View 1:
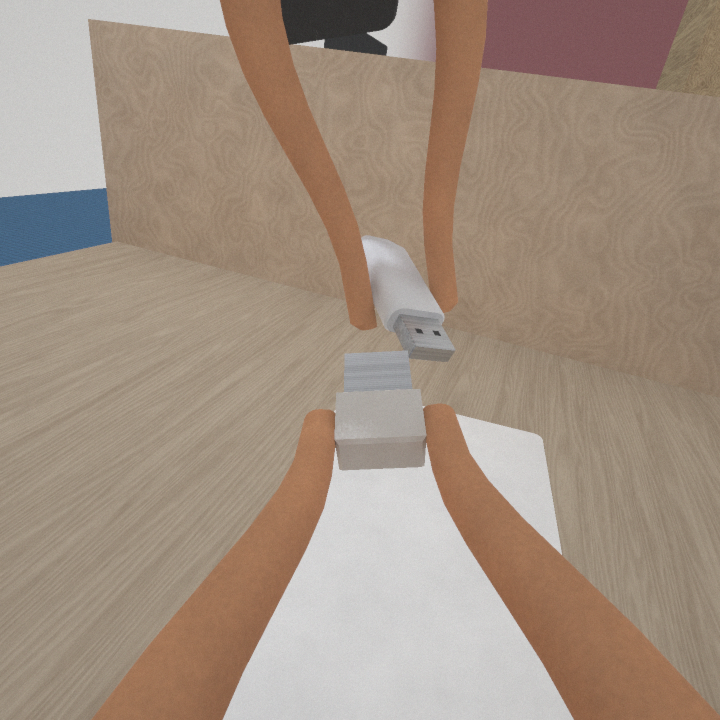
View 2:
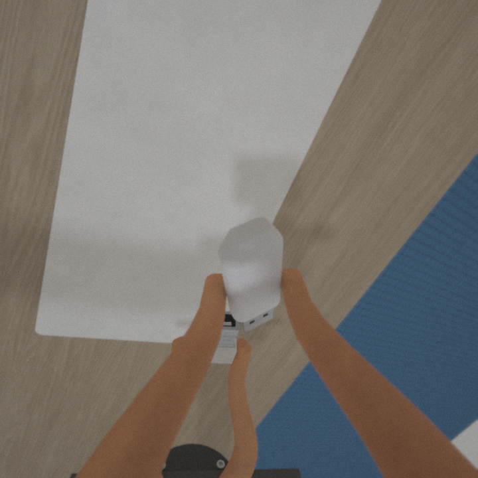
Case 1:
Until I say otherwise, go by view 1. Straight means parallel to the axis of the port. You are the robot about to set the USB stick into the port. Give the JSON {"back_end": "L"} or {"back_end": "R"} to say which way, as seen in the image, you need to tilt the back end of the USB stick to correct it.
{"back_end": "R"}
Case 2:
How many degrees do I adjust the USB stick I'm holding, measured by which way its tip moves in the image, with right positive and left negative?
-14°
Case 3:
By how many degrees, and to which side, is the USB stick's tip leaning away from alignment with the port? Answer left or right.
14 degrees, right
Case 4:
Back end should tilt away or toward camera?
away
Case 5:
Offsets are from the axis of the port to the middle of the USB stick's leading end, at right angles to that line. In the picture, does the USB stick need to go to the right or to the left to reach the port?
It needs to go to the left.
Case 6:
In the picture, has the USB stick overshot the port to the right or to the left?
It has overshot to the right.
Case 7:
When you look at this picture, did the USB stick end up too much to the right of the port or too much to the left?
right
